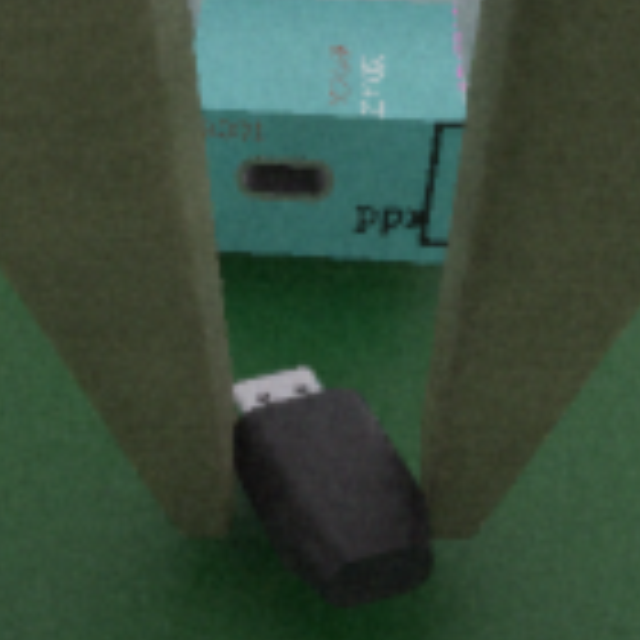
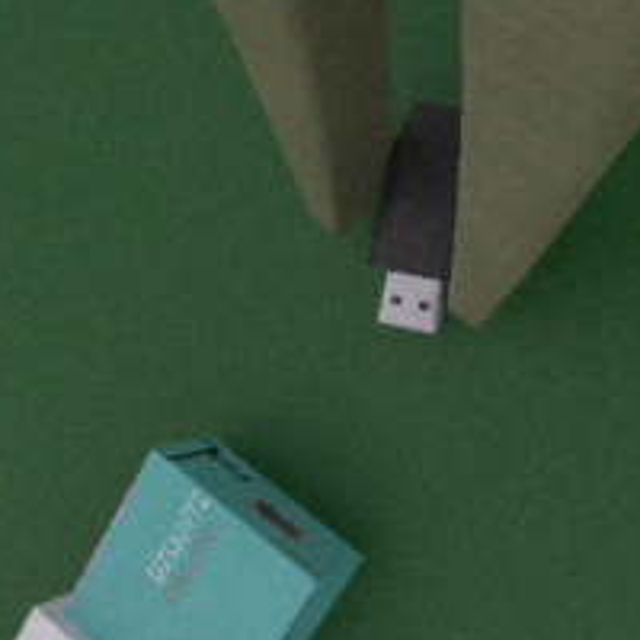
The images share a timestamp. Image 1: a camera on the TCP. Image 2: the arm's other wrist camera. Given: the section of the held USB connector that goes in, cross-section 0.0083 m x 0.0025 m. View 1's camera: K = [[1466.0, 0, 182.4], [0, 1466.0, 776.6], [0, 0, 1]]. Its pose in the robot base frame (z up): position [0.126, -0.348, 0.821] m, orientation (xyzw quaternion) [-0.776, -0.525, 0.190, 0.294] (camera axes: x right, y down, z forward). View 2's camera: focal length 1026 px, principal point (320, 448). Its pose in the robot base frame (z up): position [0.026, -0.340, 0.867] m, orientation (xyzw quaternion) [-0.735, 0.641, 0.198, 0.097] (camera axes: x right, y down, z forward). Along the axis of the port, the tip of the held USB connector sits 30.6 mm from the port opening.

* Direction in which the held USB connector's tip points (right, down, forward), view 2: [-0.19, 0.96, 0.18]
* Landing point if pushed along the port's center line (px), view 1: (283, 220)
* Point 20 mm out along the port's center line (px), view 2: (353, 399)
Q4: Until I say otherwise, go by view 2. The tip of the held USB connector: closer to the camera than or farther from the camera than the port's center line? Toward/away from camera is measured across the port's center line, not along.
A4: Farther
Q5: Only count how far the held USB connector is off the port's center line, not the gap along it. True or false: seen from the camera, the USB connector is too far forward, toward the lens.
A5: False
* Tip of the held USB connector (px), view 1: (270, 384)
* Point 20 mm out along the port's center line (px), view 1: (276, 280)
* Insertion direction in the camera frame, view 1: [0.08, -0.75, 0.65]
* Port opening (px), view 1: (284, 179)
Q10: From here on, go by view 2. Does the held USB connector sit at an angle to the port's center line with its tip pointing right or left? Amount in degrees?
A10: Right, 20°
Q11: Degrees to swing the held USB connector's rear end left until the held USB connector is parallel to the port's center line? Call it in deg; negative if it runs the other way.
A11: -20
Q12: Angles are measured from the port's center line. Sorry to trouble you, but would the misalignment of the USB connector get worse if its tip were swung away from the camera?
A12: No
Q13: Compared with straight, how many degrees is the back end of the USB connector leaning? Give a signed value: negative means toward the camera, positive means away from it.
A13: +8°
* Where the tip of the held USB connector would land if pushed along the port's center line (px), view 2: (291, 513)
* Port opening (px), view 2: (277, 520)
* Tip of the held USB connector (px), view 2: (407, 328)
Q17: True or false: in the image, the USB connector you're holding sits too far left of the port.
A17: False
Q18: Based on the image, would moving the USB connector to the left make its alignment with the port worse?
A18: No
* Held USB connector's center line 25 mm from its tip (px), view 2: (448, 131)
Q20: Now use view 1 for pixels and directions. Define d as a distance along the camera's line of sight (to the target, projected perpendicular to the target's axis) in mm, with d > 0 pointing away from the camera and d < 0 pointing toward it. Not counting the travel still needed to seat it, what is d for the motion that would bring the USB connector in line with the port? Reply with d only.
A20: -5
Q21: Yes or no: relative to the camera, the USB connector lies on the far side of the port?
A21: Yes
